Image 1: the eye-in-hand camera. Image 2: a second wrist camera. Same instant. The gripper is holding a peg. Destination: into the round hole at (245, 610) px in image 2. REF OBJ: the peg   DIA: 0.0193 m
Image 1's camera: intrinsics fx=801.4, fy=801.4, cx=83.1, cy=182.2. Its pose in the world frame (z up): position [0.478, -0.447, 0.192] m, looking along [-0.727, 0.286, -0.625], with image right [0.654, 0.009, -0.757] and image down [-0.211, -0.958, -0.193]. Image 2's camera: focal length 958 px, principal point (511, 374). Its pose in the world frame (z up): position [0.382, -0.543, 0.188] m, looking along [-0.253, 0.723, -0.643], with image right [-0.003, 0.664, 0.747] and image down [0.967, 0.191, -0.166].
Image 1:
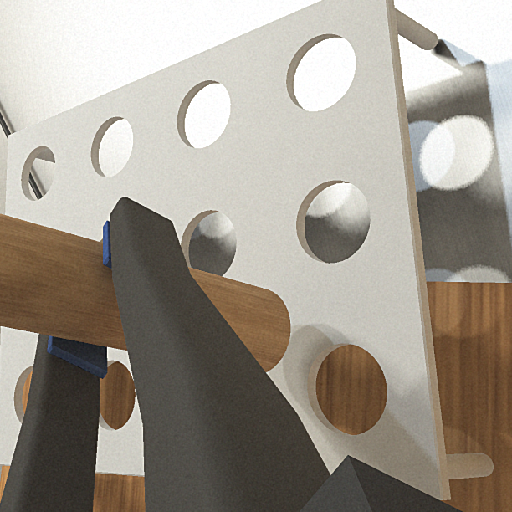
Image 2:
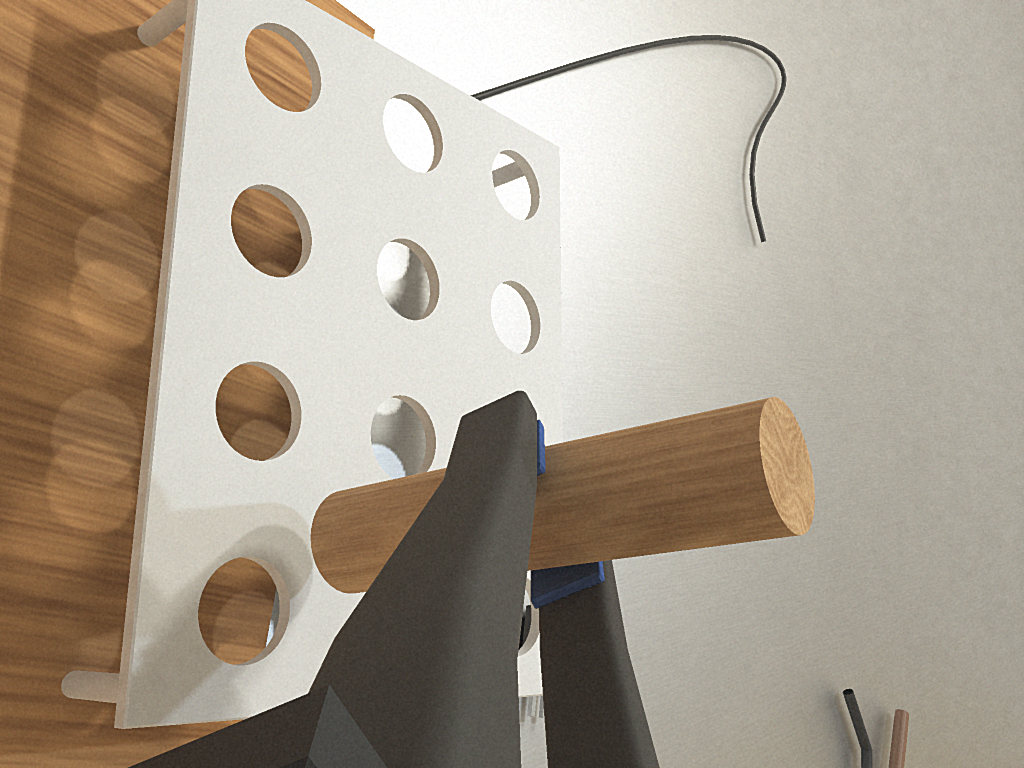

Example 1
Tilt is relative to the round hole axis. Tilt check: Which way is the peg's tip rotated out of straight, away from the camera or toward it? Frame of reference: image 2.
The tip is rotated 6° toward the camera.

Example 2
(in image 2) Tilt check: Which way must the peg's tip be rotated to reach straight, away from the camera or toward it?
The tip must be rotated 6° away from the camera.

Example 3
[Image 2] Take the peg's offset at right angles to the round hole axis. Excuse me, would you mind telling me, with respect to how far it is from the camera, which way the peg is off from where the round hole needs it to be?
Too far from the camera

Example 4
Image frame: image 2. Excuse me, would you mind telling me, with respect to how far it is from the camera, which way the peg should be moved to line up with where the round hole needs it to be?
Nearer the camera

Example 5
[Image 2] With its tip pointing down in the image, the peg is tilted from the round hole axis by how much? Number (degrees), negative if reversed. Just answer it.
4
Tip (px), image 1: (256, 331)
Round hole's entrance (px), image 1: (345, 388)
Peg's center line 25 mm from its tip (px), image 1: (173, 311)
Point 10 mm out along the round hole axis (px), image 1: (319, 387)
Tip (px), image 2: (349, 541)
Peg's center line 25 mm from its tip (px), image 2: (451, 523)
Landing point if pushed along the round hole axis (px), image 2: (304, 545)
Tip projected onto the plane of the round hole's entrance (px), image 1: (293, 335)

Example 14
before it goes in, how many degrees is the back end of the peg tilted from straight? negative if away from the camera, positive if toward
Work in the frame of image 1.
-5°

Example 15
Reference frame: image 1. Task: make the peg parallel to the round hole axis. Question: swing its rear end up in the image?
No

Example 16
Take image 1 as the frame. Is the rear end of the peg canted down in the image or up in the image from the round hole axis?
Up
